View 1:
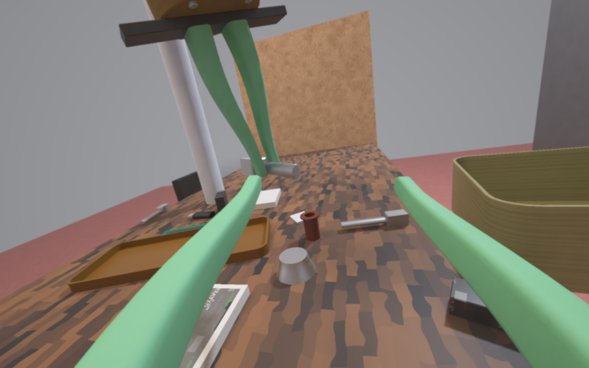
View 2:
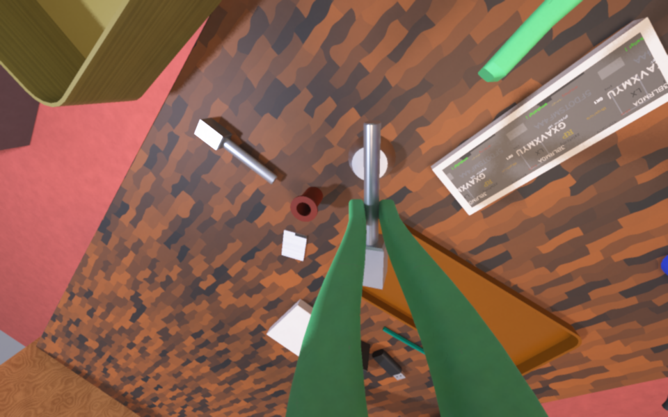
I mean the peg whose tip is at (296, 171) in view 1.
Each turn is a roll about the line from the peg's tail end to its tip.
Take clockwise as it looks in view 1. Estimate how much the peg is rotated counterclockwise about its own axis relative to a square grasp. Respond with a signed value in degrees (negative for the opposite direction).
-17

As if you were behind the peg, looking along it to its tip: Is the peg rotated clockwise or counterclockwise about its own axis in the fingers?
counterclockwise
